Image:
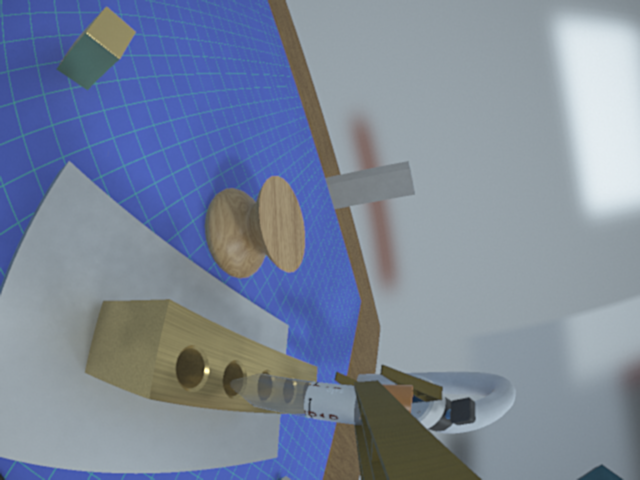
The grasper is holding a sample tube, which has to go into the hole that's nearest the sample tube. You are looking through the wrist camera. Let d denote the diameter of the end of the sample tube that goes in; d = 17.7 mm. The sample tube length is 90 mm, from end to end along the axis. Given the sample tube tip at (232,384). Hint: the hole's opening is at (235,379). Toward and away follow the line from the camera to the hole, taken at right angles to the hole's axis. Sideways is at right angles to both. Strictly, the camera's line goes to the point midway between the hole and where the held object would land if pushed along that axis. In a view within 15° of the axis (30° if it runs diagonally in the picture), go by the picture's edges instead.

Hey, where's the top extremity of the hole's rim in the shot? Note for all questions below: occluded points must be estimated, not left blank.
(237,362)
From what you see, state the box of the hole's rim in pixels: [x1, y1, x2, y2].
[224, 362, 245, 396]
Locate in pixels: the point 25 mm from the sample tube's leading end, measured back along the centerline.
(274,393)
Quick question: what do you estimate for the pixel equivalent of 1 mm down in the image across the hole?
1.8
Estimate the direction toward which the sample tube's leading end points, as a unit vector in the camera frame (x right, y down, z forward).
[-0.94, 0.04, 0.33]
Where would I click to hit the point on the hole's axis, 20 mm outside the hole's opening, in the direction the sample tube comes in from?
(266,382)
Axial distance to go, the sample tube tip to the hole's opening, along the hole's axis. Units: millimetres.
1.9 mm
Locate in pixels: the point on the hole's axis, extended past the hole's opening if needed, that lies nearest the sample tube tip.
(238,380)
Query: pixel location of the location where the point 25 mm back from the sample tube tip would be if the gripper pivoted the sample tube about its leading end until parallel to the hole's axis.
(273,388)
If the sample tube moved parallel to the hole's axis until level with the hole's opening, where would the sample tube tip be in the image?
(230,383)
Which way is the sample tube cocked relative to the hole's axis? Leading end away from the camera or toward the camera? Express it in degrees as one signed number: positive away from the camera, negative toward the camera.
-3
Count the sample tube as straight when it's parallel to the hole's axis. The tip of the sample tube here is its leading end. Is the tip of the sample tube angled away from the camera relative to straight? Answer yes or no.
no
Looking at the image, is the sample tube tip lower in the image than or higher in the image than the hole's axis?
lower
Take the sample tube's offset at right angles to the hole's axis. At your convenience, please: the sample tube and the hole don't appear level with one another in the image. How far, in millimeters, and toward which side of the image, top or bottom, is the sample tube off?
Toward the bottom, 2.6 mm
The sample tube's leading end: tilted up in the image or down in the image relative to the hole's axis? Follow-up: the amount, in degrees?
up, 5°
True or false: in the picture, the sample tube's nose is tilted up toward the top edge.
True
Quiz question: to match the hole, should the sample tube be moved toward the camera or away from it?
Away from it
